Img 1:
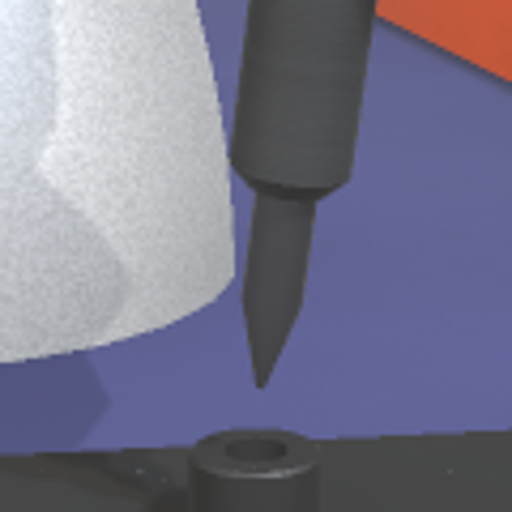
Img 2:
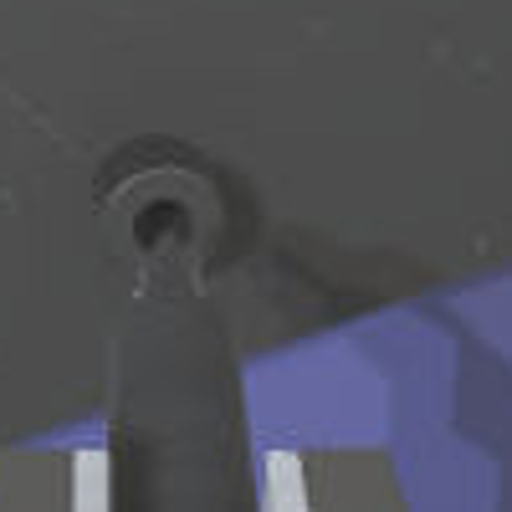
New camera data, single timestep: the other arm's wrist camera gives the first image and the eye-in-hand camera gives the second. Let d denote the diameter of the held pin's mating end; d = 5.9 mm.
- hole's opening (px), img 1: (255, 449)
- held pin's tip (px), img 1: (260, 387)
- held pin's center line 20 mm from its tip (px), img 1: (287, 188)
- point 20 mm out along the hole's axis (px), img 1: (257, 253)
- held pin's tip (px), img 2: (166, 236)
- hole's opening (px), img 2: (164, 226)
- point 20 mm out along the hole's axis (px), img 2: (195, 324)
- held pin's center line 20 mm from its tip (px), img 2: (172, 339)
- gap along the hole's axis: 7.5 mm
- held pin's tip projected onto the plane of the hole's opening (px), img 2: (155, 202)
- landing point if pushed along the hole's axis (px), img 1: (259, 461)
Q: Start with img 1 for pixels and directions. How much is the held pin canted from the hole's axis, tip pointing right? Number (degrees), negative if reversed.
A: -7
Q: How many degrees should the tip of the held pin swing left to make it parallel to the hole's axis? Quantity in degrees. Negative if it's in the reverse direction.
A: -7
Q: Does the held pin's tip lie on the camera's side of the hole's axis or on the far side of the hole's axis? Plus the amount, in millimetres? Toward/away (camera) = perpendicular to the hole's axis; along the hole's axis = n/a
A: 3.0 mm to the camera's side
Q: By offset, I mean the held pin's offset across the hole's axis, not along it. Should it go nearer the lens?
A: No
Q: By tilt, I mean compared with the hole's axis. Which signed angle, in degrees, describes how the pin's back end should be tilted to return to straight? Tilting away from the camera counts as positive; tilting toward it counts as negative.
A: +2°
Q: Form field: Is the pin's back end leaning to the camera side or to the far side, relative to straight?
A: The back end leans 2° to the camera side.
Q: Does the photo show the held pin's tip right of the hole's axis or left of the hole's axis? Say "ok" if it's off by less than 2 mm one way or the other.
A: ok
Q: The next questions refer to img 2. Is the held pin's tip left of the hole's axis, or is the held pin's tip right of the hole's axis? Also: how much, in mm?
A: 0.1 mm left
